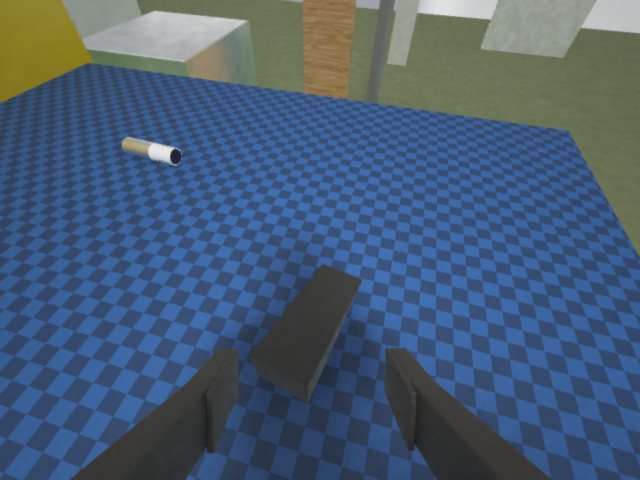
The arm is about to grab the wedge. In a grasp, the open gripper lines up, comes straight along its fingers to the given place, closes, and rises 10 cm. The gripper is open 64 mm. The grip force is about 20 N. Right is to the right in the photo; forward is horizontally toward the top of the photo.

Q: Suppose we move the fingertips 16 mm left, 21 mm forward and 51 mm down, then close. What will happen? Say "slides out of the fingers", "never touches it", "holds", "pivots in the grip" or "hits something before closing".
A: holds

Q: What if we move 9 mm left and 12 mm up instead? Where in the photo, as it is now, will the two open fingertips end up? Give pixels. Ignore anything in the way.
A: (211, 362) and (368, 361)

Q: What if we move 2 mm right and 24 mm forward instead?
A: (252, 320) and (382, 320)

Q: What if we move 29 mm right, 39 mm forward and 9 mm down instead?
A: (308, 301) and (424, 301)

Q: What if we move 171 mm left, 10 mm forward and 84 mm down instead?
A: (9, 391) and (106, 390)

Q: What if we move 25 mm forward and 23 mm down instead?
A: (254, 336) and (370, 336)

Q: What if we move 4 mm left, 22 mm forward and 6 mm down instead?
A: (240, 327) and (367, 327)

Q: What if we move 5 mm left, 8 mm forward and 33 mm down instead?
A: (242, 374) and (361, 374)

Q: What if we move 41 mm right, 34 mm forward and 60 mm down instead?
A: (326, 344) and (420, 343)
